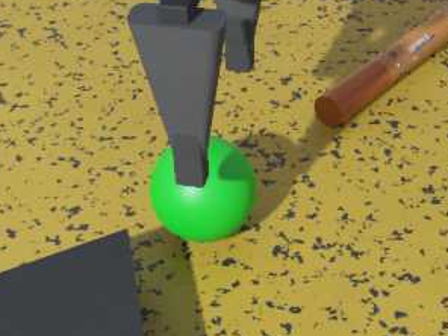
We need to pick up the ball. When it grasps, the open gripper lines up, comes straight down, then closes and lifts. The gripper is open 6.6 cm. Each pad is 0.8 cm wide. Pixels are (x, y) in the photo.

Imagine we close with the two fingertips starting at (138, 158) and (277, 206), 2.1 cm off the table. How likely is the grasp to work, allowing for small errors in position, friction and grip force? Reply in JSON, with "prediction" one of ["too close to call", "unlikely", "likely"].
{"prediction": "likely"}
